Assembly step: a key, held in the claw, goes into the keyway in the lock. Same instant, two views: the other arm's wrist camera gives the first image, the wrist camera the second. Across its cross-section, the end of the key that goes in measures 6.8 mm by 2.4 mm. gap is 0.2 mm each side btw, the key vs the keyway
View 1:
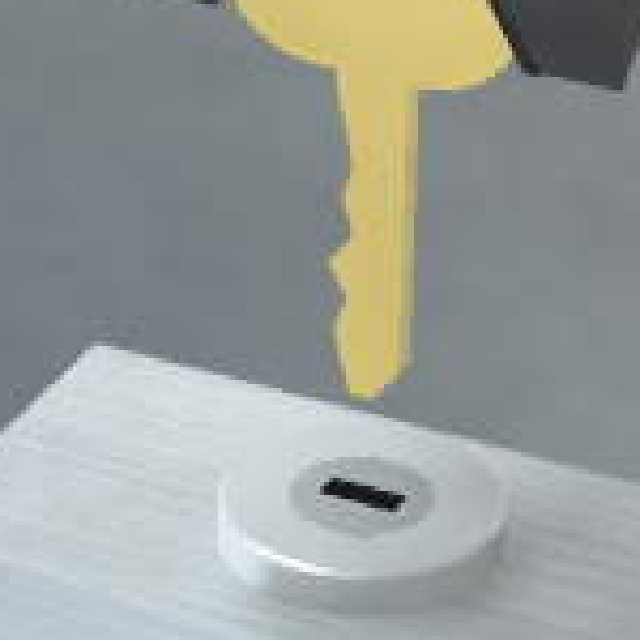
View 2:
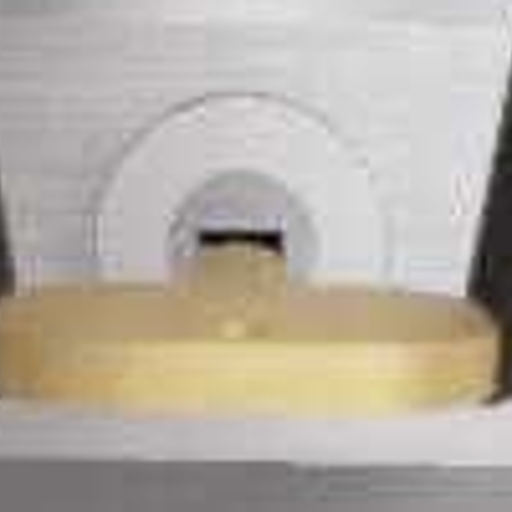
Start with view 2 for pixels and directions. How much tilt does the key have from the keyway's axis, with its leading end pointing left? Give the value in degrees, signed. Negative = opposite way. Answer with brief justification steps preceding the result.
Leading end at (241, 259)
50 mm back along its center line: (239, 353)
If it were straight, that would be at (239, 353)
The difference has a component of 0.0 px right
At about 18.67 px/mm, that's 0.0 / 18.67 = 0.0 mm
Its rear end leans asin(0.0 / 50) = 0° that way
Answer: 0
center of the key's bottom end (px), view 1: (366, 390)
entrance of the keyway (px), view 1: (362, 494)
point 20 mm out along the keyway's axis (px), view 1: (369, 295)
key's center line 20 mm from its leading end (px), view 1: (373, 184)
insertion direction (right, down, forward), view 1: [-0.03, 0.91, 0.41]
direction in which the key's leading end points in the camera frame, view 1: [-0.03, 0.91, 0.41]
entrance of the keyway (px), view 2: (241, 247)
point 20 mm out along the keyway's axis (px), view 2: (240, 272)
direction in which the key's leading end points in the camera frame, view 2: [0.01, -0.25, 0.97]
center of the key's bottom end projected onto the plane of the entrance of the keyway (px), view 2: (241, 247)
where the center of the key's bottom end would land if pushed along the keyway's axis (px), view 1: (362, 494)
